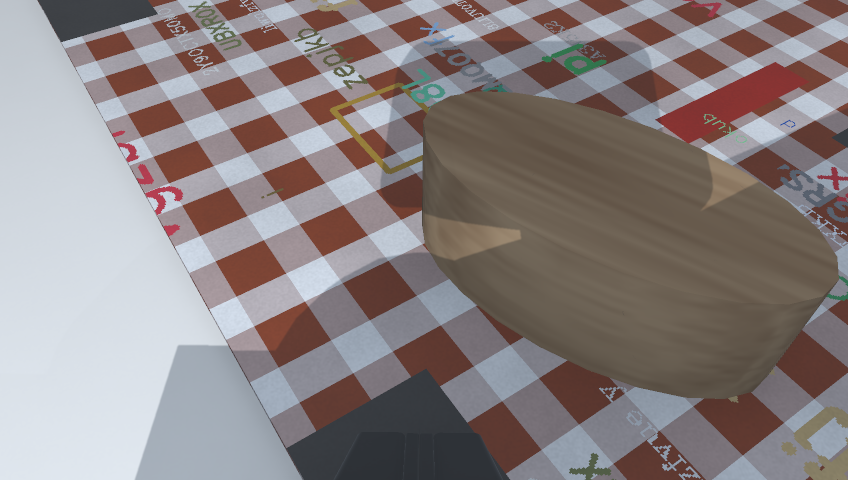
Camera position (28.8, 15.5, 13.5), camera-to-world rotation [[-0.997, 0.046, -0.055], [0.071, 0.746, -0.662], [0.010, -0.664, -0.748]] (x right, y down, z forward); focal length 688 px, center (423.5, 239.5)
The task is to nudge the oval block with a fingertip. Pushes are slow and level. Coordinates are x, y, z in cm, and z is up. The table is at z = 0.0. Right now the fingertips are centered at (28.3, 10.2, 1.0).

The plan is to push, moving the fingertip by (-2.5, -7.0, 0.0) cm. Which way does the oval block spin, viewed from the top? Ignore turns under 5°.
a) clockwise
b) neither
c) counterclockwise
a

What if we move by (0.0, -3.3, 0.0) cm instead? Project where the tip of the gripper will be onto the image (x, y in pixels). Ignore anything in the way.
(408, 326)

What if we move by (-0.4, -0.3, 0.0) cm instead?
(436, 456)
